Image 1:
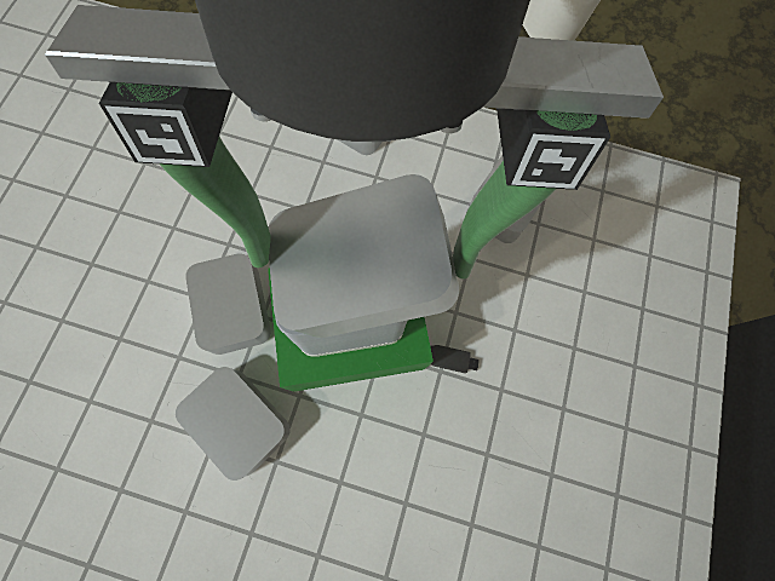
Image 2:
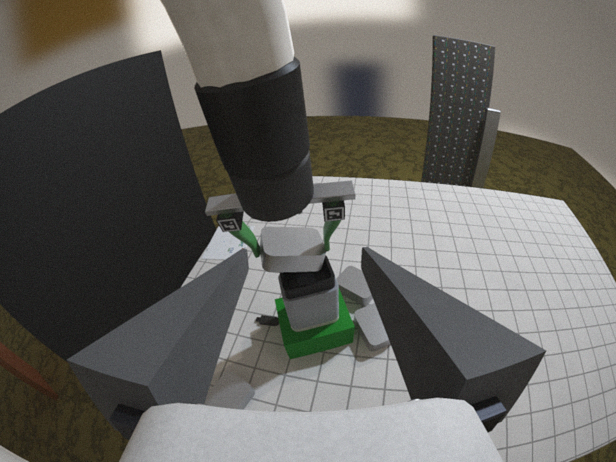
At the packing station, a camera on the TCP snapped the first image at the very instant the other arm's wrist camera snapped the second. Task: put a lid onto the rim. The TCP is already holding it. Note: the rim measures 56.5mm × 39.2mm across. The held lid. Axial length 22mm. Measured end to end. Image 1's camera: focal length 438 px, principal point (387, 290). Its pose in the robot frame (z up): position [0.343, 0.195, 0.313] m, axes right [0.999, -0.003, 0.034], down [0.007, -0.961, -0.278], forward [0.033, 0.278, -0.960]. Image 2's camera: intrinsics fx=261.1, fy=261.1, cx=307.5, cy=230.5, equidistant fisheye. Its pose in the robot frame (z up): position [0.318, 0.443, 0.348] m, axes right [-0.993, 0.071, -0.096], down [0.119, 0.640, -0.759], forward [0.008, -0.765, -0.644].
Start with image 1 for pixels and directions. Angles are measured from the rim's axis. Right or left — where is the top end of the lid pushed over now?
It is pushed over to the left.
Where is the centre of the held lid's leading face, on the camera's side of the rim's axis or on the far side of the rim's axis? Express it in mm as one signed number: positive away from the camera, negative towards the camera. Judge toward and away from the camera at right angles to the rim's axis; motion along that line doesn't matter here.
-8.5
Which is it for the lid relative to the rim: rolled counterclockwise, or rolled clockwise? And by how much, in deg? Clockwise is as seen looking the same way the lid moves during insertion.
0°
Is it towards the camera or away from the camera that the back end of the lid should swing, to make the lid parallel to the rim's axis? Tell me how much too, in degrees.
away, 1°
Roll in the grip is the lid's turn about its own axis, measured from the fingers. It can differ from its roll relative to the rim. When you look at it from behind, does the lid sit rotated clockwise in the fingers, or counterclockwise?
counterclockwise
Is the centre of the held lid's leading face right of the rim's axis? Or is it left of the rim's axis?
right
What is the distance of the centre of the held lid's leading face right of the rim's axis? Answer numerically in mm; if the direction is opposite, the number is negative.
13.5
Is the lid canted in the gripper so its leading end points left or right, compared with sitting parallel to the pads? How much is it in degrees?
right, 17°
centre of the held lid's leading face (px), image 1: (371, 269)
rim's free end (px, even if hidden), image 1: (338, 268)
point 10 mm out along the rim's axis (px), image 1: (336, 260)
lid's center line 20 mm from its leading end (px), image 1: (355, 253)
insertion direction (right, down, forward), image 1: [-0.03, 0.28, 0.96]
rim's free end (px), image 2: (305, 271)
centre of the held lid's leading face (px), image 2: (290, 256)
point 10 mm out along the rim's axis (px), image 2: (304, 265)
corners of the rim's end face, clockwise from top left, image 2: (277, 264), (325, 253), (336, 278), (283, 291)
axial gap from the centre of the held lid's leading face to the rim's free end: 18.9 mm
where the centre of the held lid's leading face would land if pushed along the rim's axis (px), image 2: (292, 268)
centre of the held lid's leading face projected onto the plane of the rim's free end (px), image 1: (372, 283)
